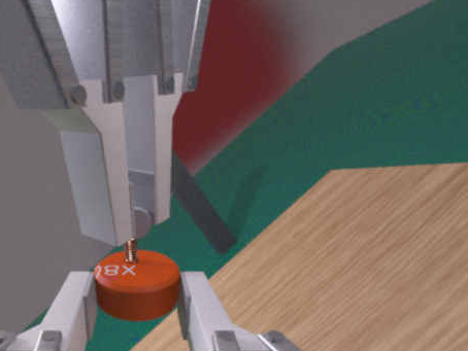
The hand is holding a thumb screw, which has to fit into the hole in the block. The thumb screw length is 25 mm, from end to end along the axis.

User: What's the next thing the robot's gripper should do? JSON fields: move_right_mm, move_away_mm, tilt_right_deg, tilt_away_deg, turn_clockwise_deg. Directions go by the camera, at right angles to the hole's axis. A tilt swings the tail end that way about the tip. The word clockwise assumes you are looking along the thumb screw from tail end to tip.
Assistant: {"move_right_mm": -0.2, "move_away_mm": 0.4, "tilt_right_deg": 4, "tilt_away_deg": 4, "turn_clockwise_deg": 0}
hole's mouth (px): (131, 259)
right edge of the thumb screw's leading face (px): (138, 259)
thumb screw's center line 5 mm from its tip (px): (131, 250)
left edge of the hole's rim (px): (124, 259)
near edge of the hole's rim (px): (131, 263)

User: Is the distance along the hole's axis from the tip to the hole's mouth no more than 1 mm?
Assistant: yes
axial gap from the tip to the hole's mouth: 0 mm
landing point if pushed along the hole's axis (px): (131, 260)
